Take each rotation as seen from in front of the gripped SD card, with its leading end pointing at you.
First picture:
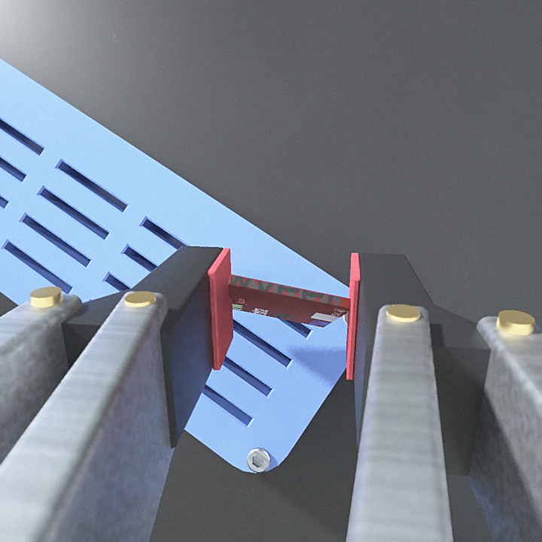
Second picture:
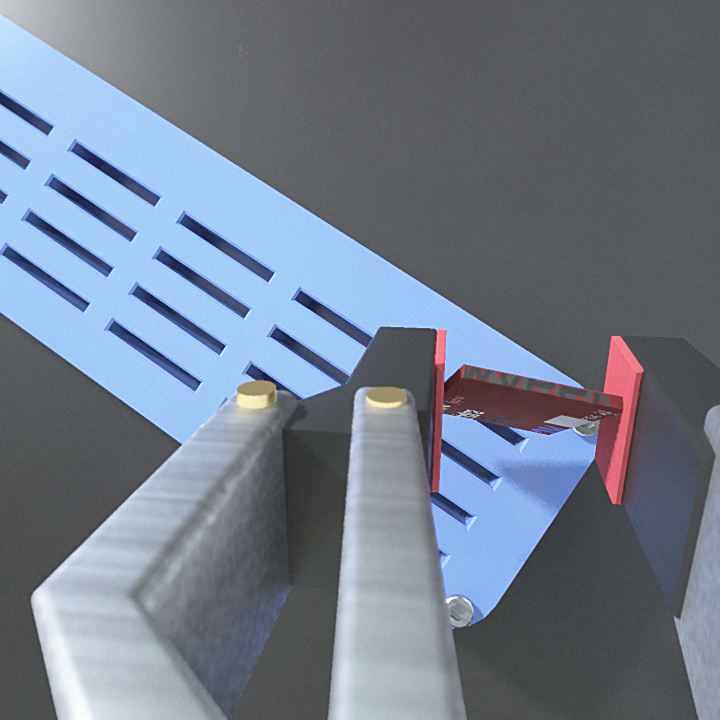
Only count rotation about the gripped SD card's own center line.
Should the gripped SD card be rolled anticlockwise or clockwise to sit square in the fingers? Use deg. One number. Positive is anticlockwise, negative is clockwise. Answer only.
-7
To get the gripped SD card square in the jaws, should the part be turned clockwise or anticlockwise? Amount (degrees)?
Clockwise, 7°
